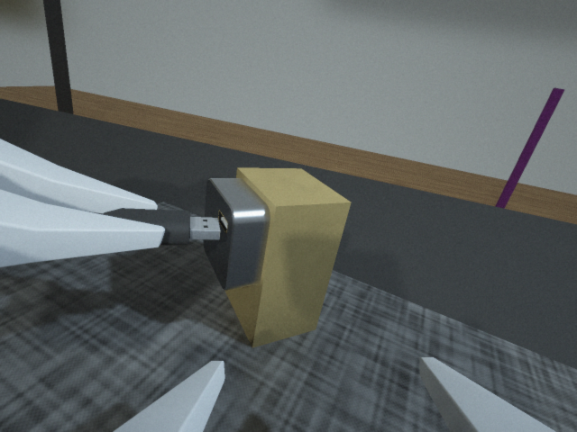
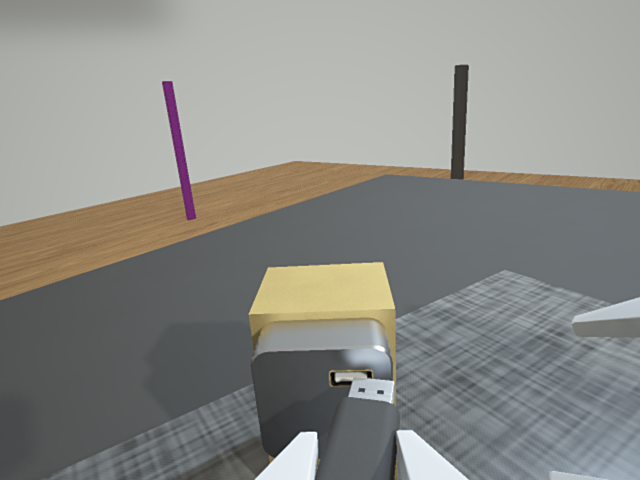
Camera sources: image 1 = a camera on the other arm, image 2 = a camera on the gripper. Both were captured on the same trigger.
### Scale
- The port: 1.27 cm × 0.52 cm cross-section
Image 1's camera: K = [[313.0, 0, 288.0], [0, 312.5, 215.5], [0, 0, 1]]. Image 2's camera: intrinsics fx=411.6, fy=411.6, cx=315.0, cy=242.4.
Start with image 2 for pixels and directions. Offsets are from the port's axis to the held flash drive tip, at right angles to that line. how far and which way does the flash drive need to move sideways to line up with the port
7 mm left
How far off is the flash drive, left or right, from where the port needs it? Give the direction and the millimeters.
7 mm right
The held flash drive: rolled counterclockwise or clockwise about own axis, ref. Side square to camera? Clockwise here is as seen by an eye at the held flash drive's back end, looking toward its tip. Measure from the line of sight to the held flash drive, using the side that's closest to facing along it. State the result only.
counterclockwise
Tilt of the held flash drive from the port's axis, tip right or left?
right
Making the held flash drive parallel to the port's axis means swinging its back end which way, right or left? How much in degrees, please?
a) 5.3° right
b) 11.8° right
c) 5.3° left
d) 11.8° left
b
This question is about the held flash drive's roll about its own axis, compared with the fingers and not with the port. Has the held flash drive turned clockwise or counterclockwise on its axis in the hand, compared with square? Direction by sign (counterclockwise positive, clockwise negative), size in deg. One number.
-0.1
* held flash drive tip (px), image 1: (218,228)
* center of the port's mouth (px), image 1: (222,221)
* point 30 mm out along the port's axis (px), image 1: (150,226)
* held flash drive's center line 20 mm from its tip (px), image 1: (169,227)
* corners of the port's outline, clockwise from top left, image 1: (219,210), (227,223), (226,233), (218,220)
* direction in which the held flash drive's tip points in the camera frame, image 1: [0.95, 0.04, 0.32]
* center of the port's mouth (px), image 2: (351,378)
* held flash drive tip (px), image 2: (373,384)
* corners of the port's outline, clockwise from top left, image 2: (329,371), (371,370), (372,384), (330,385)
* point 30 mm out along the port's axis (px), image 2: (354,459)
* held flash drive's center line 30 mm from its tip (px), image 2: (357,468)
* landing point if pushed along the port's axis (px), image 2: (372,376)
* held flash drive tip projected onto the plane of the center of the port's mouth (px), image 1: (227,227)
